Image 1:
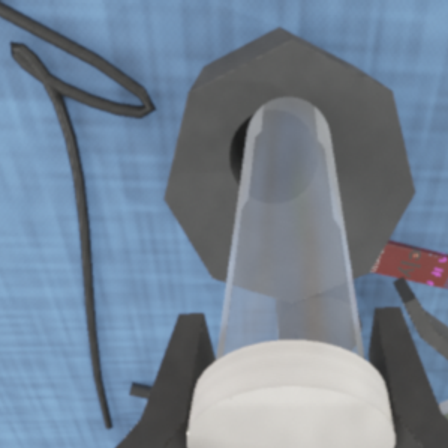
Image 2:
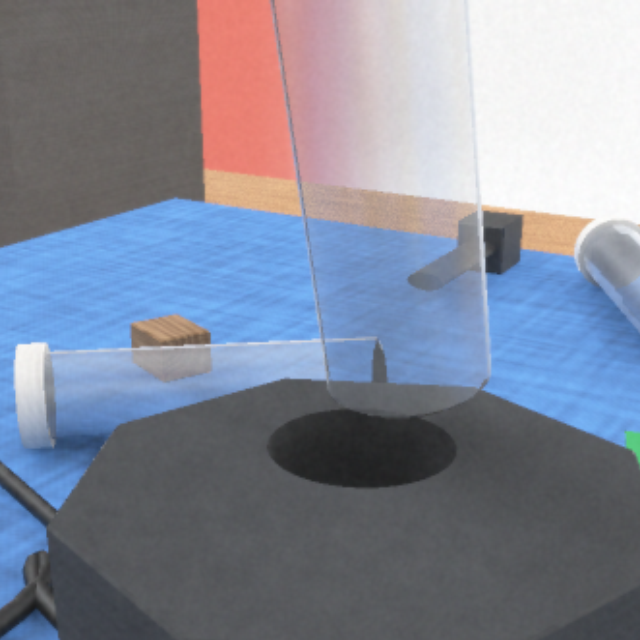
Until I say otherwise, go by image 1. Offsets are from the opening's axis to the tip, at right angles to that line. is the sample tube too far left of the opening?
no
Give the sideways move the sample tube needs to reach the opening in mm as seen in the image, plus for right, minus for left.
-4.1 mm
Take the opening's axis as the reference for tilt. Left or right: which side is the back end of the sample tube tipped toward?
Left
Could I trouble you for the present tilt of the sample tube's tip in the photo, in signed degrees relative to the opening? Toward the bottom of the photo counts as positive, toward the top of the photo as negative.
-9°
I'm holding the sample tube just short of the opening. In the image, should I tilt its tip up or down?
Down
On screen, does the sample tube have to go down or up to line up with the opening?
Down
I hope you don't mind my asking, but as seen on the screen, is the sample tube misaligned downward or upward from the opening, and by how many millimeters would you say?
Upward, 7.1 mm
